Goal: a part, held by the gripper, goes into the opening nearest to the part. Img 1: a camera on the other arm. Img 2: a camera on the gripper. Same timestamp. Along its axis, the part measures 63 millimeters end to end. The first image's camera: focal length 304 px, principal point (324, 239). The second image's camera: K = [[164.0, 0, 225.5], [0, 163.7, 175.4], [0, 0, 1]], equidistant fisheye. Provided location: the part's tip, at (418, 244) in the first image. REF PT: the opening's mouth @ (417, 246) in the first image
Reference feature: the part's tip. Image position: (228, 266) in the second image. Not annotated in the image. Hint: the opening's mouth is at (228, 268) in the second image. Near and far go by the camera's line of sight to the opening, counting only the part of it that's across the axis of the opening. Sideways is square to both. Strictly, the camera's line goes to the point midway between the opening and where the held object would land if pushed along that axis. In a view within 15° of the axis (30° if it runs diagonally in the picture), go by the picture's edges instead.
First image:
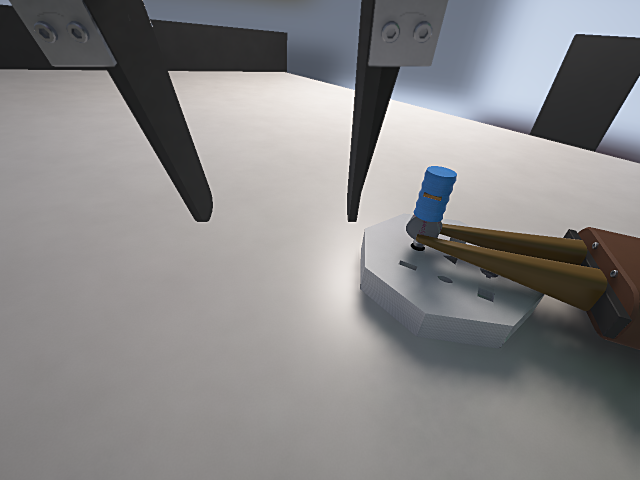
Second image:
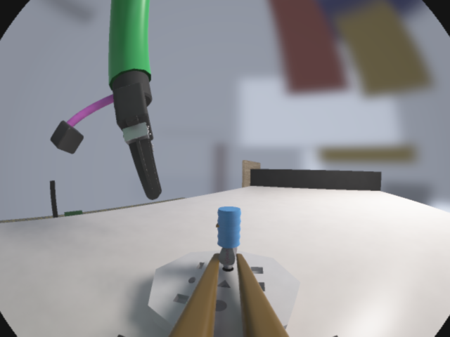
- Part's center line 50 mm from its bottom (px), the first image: (436, 188)
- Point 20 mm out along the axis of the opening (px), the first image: (424, 226)
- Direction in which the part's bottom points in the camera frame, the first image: [-0.09, 0.82, 0.56]
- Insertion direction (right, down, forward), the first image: [-0.09, 0.82, 0.56]
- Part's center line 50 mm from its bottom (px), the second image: (229, 221)
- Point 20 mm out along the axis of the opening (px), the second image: (228, 252)
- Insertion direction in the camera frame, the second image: [-0.02, 1.00, 0.03]
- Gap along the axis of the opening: 2.3 mm
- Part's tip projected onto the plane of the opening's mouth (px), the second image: (228, 268)
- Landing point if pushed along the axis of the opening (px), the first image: (417, 246)
